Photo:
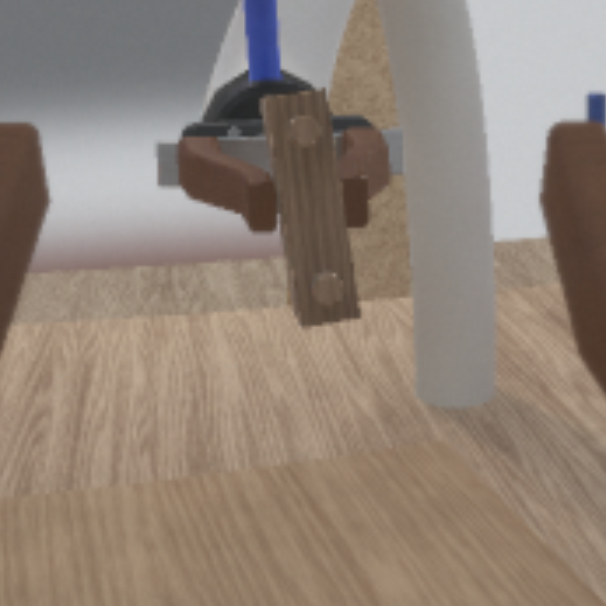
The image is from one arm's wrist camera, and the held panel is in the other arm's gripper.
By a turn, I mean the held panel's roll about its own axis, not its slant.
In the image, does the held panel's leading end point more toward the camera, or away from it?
toward

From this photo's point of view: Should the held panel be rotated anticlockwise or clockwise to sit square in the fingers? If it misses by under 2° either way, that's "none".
clockwise

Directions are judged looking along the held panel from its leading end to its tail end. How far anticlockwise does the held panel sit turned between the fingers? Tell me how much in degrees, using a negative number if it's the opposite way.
6
